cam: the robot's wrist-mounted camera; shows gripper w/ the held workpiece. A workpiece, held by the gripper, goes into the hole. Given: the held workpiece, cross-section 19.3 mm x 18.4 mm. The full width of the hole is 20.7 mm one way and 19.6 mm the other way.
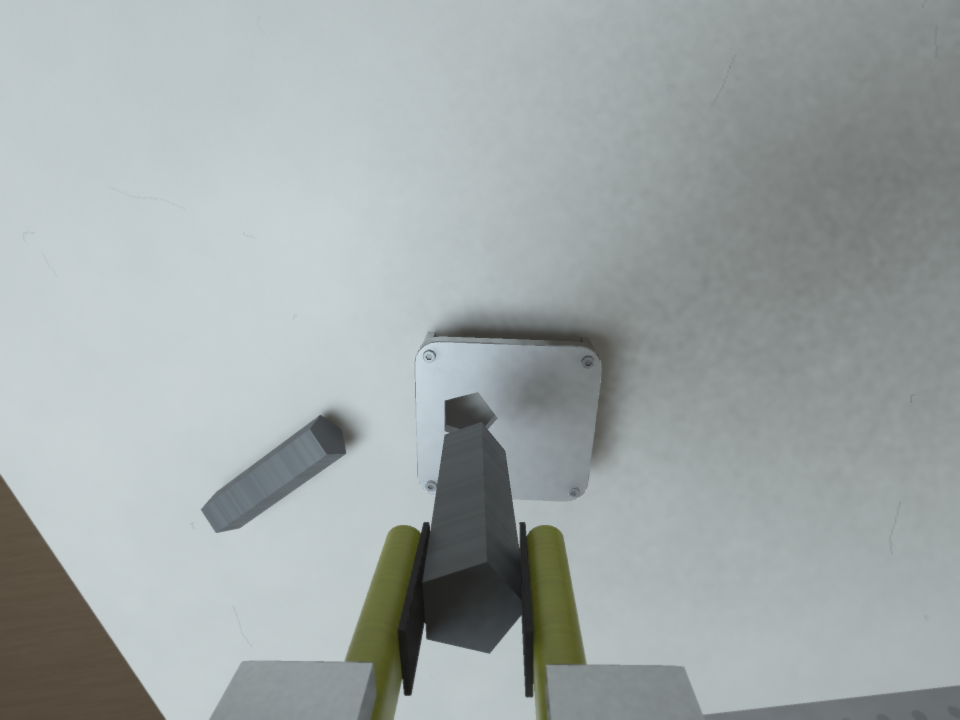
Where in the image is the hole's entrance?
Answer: (468, 417)
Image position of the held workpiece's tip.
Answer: (472, 451)
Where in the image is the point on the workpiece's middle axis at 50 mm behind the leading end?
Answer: (471, 556)
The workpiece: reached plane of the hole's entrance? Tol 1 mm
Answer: No
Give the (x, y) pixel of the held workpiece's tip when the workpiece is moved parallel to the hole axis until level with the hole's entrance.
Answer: (476, 406)
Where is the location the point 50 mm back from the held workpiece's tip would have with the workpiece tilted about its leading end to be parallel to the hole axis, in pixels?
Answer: (459, 580)
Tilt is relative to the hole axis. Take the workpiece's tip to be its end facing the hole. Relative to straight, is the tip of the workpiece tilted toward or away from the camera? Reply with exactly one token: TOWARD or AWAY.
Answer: AWAY
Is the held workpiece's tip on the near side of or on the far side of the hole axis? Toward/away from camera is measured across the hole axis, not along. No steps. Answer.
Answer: Near side
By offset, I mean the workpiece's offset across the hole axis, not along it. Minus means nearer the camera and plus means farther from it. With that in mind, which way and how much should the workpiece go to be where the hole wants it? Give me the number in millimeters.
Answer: +5 mm
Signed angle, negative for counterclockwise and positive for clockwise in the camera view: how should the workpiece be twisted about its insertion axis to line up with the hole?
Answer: 3°
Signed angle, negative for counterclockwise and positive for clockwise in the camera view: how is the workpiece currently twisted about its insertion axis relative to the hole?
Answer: -3°
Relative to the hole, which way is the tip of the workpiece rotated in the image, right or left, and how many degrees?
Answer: Left, 2 degrees
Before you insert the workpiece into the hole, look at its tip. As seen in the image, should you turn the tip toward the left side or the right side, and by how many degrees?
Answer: The right side, 2 degrees
